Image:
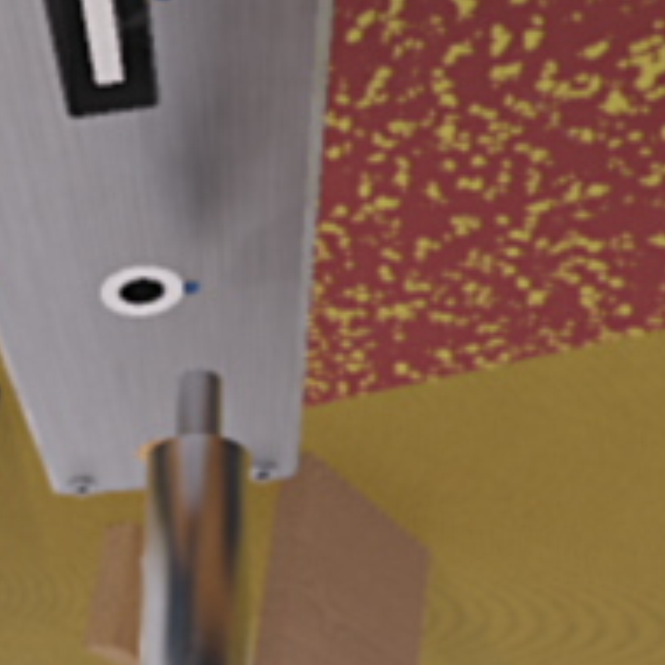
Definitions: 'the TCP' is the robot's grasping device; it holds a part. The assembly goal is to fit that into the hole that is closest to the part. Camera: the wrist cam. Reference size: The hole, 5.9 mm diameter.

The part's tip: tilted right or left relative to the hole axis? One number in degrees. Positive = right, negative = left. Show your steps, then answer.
Tip at (199, 376)
30 mm back along its center line: (195, 612)
If it were straight, that would be at (209, 615)
The difference has a component of 14.9 px left
At about 9.12 px/mm, that's 14.9 / 9.12 = 1.6 mm
Its rear end leans asin(1.6 / 30) = 3° that way, so its tip points right
Final answer: 3

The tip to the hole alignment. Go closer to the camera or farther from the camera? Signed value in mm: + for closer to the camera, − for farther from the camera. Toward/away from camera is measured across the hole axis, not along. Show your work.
Tip at (199, 376), hole at (141, 291)
Gap along the axis ≈ 10.5 mm
Pushed straight in, it lands at (195, 299)
Its miss has a component of 12.6 px farther from the camera
Scale that way ≈ 4.76 px/mm
Offset = 12.6 / 4.76 = 2.6 mm
Final answer: 2.6
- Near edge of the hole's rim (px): (140, 276)
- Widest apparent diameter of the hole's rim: 49 px
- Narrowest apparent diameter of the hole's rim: 28 px
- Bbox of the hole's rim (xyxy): [117, 276, 166, 305]
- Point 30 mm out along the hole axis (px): (148, 521)
